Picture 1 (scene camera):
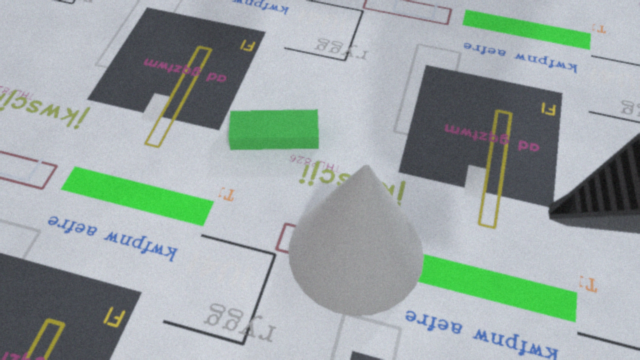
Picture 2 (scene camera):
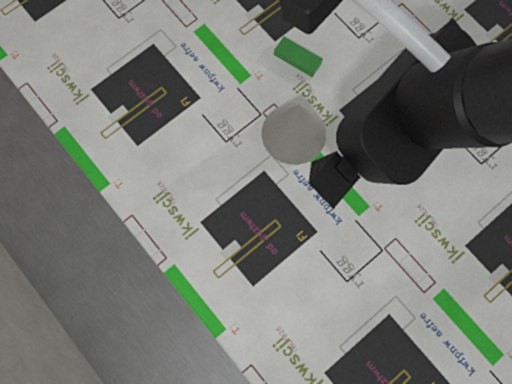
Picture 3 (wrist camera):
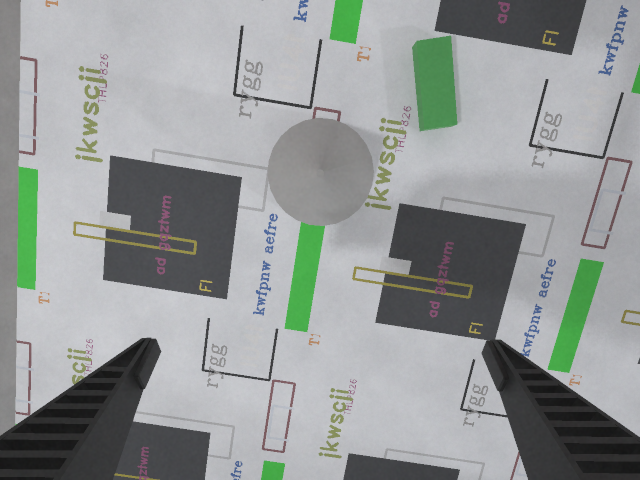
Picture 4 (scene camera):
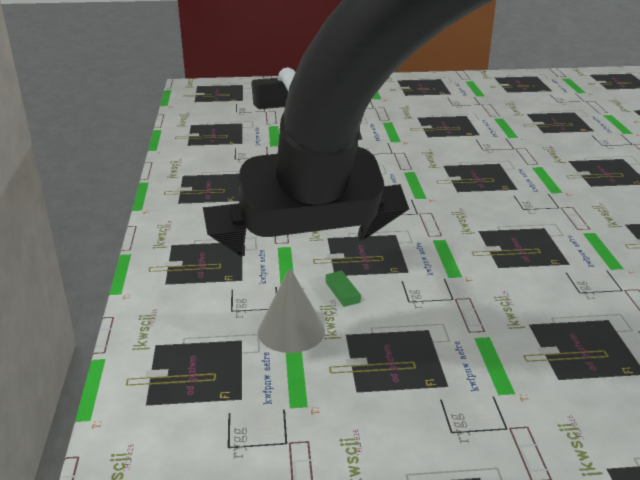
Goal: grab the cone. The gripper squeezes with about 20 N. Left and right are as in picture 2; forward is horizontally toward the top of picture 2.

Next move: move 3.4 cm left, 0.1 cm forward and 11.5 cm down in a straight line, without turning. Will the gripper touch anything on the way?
No
